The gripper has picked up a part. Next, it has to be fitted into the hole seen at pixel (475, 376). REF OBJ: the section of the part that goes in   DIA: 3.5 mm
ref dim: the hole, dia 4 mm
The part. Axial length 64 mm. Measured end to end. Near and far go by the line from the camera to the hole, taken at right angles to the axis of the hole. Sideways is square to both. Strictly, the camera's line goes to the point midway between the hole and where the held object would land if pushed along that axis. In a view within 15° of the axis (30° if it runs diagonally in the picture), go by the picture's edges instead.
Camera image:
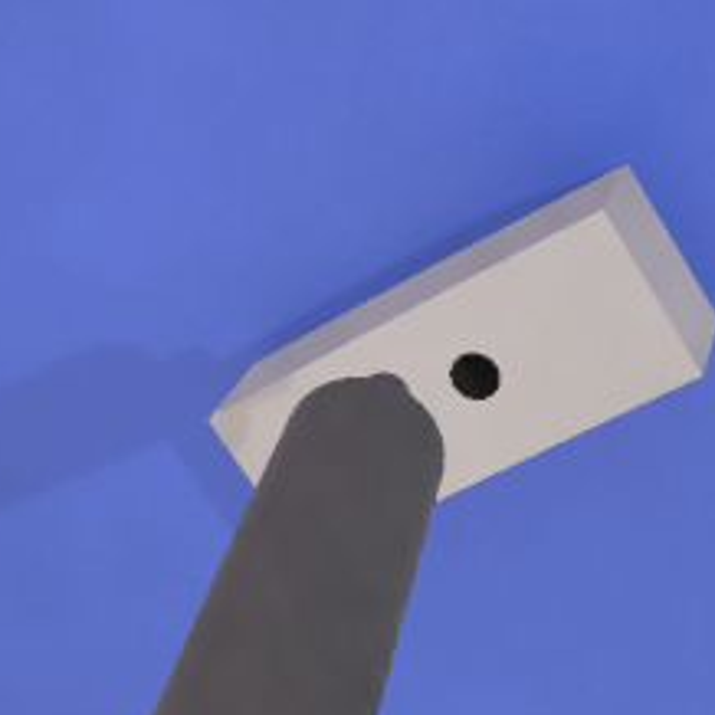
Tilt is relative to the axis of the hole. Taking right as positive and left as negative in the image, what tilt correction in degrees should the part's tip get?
6°

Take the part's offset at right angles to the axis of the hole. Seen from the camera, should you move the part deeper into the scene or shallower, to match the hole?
Deeper

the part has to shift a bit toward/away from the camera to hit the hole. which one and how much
away, 2.6 mm

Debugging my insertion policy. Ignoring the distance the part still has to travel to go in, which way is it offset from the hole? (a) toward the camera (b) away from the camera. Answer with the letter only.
a

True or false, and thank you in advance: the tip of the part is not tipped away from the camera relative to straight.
False

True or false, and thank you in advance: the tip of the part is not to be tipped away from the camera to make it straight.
True

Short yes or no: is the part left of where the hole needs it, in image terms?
Yes

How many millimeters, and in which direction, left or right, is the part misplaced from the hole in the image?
4.9 mm, left
